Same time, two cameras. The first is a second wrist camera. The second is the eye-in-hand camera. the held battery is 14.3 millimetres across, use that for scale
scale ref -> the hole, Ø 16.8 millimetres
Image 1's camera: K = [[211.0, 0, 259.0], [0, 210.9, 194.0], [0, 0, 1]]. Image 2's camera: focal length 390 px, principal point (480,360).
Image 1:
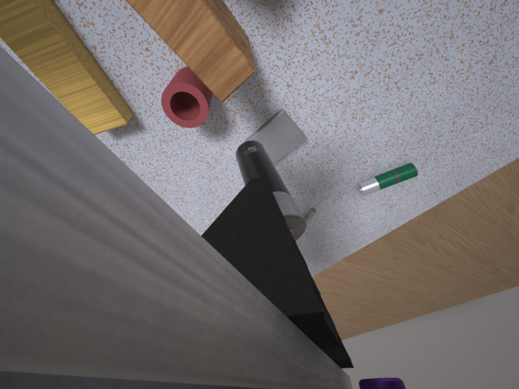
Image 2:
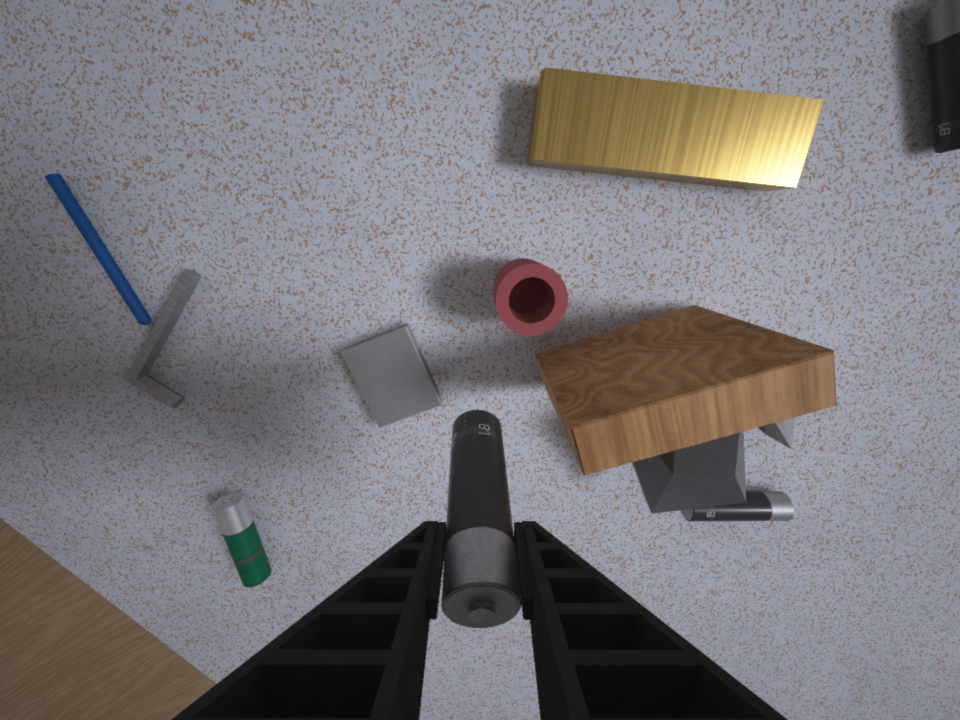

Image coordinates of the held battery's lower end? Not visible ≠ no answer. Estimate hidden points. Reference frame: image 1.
(250,154)

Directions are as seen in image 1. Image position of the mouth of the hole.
(185,106)

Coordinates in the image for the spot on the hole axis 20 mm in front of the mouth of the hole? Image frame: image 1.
(178,122)

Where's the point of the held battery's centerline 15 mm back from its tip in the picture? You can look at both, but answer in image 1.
(257,170)

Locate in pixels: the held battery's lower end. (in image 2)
(476,428)

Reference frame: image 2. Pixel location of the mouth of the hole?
(531,300)

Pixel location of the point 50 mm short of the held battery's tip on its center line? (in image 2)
(481,608)

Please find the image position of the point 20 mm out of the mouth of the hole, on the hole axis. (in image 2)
(540,310)

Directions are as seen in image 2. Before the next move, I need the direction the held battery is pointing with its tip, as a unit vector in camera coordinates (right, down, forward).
[-0.02, -0.48, 0.88]

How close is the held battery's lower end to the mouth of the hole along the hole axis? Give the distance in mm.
39.7 mm

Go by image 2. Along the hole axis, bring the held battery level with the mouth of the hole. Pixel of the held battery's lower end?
(477,380)

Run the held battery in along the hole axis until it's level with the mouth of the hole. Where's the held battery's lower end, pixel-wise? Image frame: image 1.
(247,117)

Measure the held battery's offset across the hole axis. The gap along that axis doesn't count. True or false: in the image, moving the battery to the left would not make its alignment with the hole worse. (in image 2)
False

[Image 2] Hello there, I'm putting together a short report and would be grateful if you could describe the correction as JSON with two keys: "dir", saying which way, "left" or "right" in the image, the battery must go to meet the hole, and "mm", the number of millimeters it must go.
{"dir": "right", "mm": 26.8}

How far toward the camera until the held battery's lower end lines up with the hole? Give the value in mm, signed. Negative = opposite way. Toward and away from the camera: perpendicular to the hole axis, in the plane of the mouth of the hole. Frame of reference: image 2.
25.0

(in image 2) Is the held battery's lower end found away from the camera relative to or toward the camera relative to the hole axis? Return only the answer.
Away

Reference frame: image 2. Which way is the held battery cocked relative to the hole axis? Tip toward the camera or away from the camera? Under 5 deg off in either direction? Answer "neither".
Toward

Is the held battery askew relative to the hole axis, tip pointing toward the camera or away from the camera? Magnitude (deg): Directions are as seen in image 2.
Toward, 11 deg

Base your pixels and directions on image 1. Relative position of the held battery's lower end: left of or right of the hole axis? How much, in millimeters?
Right, 36.5 mm

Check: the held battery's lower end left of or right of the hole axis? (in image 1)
Right

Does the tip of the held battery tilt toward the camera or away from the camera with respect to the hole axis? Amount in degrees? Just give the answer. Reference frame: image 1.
Away, 8 deg
